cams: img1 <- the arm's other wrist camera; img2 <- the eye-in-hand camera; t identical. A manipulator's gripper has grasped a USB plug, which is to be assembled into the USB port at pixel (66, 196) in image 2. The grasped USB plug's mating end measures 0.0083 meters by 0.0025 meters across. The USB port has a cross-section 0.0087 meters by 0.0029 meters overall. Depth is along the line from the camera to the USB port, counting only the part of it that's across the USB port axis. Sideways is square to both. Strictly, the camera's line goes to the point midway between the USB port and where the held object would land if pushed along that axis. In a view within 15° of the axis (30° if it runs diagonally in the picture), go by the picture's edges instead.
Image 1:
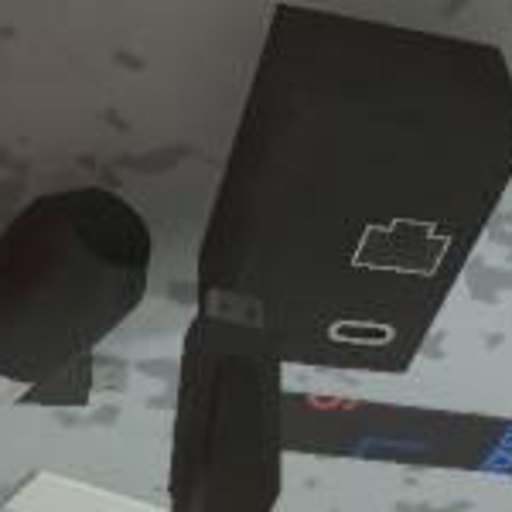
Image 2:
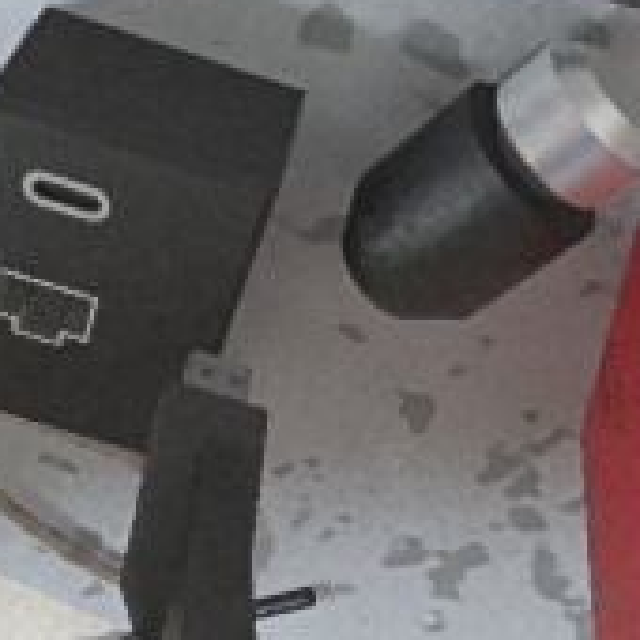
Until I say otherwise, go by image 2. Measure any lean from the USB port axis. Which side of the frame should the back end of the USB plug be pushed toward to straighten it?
Left

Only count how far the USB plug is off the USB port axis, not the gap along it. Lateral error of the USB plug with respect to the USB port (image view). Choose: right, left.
Right

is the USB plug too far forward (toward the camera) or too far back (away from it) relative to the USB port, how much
too far back, 10.4 mm
